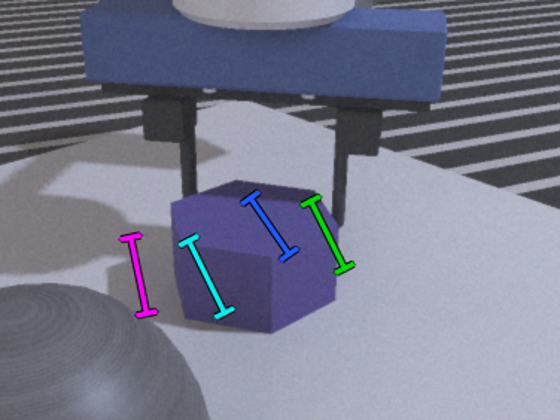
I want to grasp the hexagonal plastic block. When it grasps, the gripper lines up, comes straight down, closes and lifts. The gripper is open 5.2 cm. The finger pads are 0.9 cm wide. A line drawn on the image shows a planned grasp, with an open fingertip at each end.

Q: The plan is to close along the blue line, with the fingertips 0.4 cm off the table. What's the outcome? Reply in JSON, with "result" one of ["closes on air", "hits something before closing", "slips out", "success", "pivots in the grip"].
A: {"result": "hits something before closing"}
